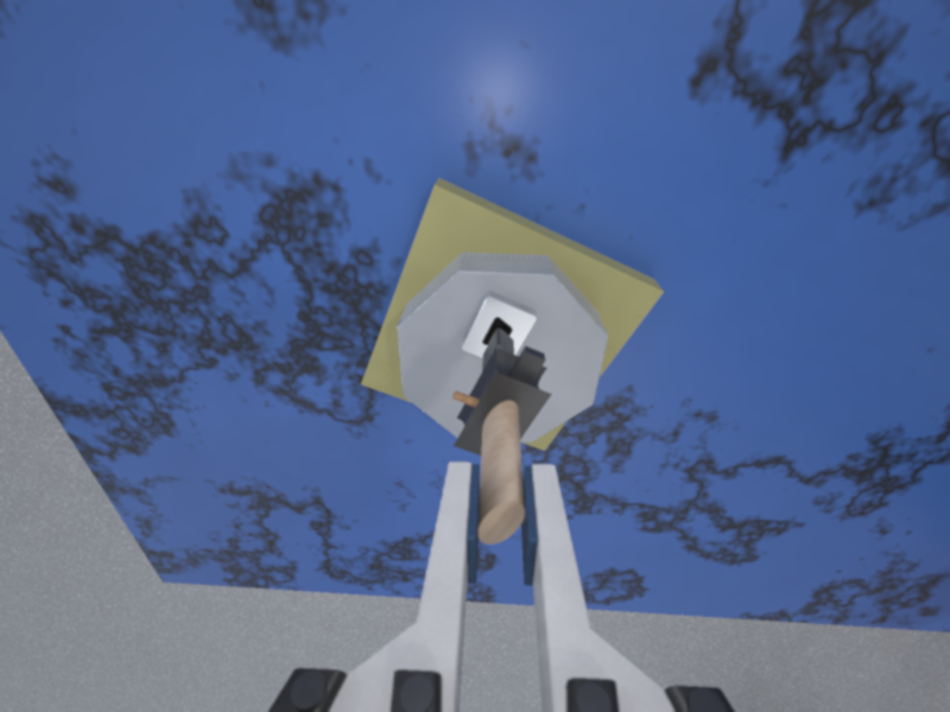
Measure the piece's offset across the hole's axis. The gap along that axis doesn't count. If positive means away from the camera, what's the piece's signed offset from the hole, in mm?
-9.1 mm

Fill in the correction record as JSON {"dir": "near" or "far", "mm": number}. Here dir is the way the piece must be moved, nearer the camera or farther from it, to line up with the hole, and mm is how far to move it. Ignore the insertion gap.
{"dir": "far", "mm": 9.1}

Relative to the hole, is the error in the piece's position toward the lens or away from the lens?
Toward the lens
